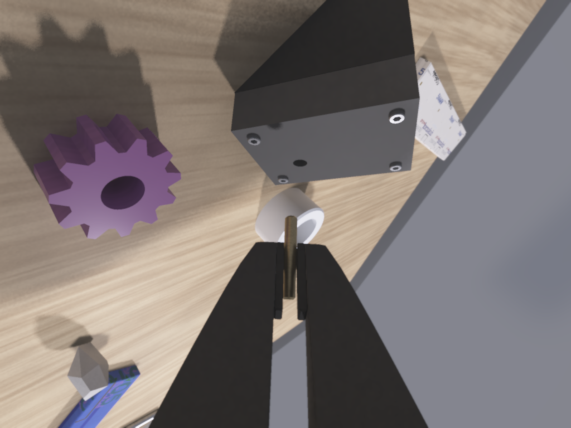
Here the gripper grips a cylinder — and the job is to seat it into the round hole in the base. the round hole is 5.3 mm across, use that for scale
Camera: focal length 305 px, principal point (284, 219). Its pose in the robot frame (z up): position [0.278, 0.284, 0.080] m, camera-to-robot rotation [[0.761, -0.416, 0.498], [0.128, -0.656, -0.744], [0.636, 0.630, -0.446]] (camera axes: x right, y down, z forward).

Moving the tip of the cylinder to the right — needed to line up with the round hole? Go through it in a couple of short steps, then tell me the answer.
Tip at (291, 216), round hole at (300, 163)
Gap along the axis ≈ 21.8 mm
Pushed straight in, it lands at (293, 159)
Its miss has a component of 7.1 px to the left
Scale that way ≈ 2.77 px/mm
Offset = 7.1 / 2.77 = 2.6 mm
Final answer: yes

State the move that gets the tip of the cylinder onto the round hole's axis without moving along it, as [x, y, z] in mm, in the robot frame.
[2.8, -2.0, 1.2]

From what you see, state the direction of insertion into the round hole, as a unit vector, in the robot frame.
[0.58, 0.39, -0.72]

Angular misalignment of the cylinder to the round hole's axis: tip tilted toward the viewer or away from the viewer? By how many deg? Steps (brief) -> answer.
If it were straight, the cylinder would be seen about 71° from end-on
It's seen about 71° from end-on
Its rear end leans 71 - 71 = 0°
Final answer: 0 degrees

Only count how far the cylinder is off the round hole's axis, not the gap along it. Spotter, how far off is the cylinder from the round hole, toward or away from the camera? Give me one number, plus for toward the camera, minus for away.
+2.6 mm

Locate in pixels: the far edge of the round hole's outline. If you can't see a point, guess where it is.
(299, 166)

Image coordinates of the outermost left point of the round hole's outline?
(292, 163)

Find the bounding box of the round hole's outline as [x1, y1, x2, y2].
[293, 159, 307, 166]

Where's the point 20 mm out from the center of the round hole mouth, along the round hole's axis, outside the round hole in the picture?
(298, 214)

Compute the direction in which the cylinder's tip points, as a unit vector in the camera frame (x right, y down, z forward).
[0.04, -0.95, 0.32]

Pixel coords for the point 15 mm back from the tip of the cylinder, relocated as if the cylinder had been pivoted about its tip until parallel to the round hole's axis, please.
(289, 261)
